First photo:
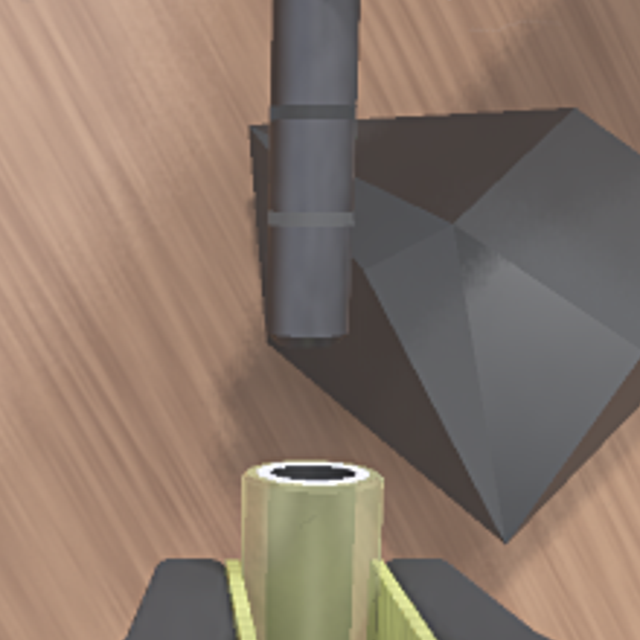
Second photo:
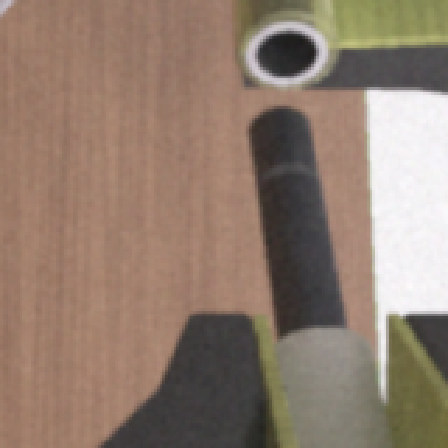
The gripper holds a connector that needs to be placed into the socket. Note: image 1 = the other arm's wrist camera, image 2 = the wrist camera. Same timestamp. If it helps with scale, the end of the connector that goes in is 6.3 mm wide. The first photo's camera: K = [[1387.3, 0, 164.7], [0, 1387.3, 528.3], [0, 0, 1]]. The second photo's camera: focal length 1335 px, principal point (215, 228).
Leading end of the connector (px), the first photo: (306, 344)
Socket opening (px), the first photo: (312, 473)
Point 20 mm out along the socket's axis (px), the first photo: (320, 207)
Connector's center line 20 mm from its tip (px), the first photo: (314, 70)
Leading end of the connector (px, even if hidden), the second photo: (278, 123)
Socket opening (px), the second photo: (286, 54)
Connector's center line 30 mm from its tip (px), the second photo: (317, 362)
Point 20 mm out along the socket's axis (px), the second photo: (302, 191)
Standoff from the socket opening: 9.8 mm
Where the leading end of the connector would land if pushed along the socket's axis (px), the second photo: (271, 59)
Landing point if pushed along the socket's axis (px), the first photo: (303, 469)
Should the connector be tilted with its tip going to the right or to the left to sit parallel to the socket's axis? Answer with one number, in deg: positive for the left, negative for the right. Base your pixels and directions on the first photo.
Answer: 0
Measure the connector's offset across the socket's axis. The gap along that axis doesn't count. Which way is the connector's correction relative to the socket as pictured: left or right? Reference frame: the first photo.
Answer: Right
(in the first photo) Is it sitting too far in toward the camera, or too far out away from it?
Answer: Too far out away from it
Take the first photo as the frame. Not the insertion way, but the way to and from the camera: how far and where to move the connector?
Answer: 1.5 mm closer to the camera
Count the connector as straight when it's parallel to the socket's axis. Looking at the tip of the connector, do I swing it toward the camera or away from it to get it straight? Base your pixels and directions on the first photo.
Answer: Toward
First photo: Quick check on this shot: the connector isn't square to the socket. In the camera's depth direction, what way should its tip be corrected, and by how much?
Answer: Toward the camera, 2°
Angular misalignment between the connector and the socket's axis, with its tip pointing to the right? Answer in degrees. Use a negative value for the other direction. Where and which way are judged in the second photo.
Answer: -2
